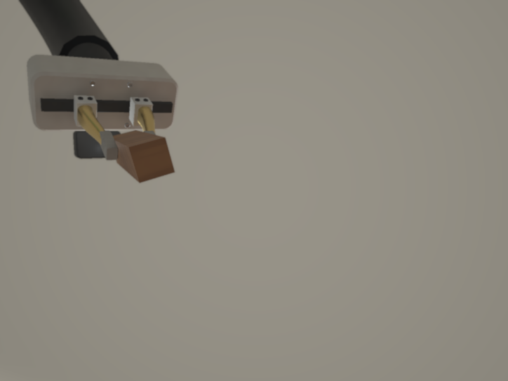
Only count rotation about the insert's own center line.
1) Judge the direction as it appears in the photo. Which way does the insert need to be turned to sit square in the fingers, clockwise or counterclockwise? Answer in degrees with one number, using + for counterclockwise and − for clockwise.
-14.1
